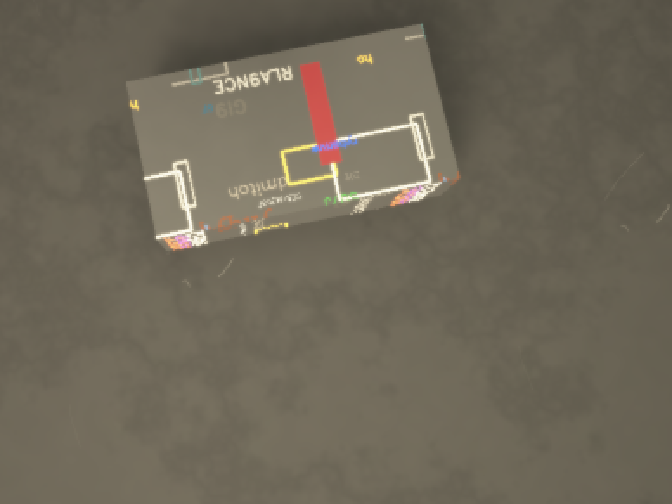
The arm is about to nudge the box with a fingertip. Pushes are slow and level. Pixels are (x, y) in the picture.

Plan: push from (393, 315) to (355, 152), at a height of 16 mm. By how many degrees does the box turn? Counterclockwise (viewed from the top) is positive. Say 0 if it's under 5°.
22
